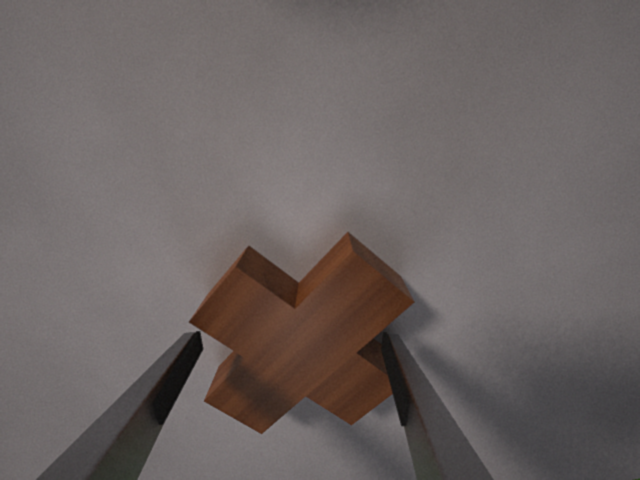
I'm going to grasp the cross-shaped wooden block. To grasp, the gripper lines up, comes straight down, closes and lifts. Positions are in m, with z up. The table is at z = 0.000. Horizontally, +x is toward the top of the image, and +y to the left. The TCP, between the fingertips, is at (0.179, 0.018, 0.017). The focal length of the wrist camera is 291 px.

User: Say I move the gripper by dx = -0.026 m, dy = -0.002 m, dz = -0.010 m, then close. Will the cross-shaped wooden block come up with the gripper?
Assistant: No

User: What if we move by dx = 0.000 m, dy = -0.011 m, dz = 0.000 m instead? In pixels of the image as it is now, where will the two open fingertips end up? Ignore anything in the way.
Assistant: (233, 339) and (412, 340)

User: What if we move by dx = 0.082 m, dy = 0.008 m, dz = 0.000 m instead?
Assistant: (120, 69) and (374, 70)

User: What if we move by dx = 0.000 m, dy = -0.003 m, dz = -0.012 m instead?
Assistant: (221, 318) and (383, 319)

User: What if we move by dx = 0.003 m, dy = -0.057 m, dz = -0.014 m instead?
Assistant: (363, 308) and (525, 309)
